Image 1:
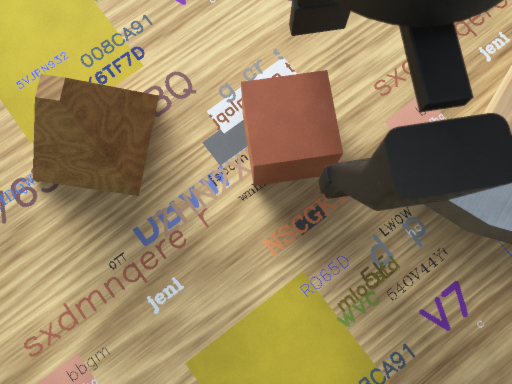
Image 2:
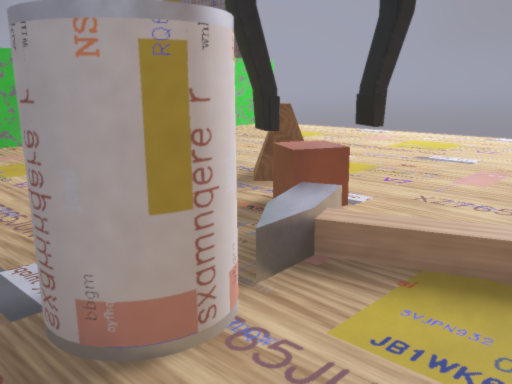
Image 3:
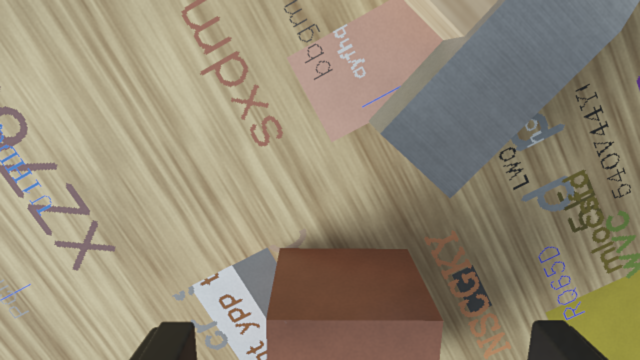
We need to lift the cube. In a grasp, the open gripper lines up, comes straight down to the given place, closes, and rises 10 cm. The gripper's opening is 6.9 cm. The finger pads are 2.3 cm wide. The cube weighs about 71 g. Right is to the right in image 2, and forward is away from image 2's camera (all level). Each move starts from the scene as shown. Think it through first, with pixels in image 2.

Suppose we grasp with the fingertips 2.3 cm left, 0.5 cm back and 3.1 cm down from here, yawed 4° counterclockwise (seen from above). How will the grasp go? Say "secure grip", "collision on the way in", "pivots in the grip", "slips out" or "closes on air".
Open fingertips: (241, 176) and (330, 169)
Their height above the table: 2.6 cm
Way in: a finger hits the cube at (330, 143).
Answer: collision on the way in

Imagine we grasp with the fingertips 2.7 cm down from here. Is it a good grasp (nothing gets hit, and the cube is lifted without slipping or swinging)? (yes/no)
Open fingertips: (273, 168) and (362, 162)
Their height above the table: 3.0 cm
Way in: clear.
The fingers overlap it by 1.3 cm from their tips.
Width at the pads: 4.2 cm
Once gripped, the pads press on it head-on.
Weight: about 71 g
Center of mass: (309, 173), 1.7 cm horizontally from the middle of where it's gripped
The pads can hold that.
Answer: yes
